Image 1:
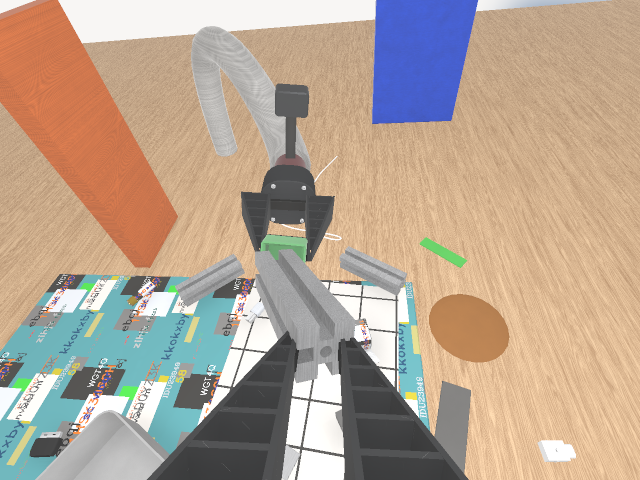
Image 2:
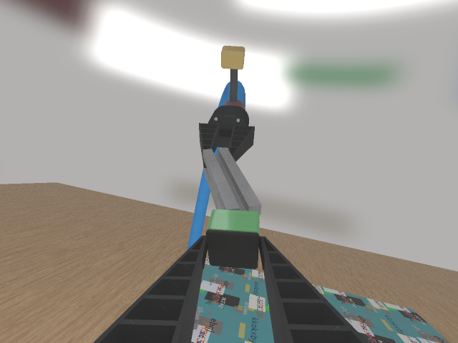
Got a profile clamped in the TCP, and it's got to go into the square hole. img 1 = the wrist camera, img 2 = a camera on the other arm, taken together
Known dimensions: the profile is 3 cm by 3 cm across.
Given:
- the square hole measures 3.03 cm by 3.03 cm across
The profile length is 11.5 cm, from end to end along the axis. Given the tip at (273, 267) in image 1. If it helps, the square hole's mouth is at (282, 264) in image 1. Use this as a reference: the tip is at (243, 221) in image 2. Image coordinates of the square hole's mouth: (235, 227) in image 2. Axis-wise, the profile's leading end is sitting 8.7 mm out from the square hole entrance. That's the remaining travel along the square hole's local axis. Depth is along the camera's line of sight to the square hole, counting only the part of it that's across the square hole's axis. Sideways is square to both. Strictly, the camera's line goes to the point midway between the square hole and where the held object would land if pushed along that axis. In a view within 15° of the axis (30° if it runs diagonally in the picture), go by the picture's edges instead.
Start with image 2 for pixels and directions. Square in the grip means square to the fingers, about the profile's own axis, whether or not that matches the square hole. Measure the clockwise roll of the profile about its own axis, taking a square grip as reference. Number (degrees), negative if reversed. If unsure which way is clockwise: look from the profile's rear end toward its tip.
0
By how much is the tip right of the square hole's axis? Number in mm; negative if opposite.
5.8
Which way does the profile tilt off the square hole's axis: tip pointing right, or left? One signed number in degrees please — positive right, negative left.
22
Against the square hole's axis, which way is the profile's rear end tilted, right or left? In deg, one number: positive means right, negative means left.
-22
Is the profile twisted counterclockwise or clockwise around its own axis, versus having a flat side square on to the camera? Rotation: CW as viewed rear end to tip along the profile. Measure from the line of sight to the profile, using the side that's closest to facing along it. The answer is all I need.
counterclockwise
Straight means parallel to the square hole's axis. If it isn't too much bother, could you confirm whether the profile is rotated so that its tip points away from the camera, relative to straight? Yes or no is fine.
No
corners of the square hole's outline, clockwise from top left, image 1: (265, 245), (301, 248), (299, 282), (263, 279)
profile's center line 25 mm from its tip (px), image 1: (281, 279)
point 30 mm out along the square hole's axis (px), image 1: (277, 277)
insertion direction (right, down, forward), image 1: [0.03, -0.27, 0.96]
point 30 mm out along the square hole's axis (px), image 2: (238, 204)
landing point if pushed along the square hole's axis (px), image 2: (242, 228)
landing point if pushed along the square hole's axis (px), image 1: (275, 264)
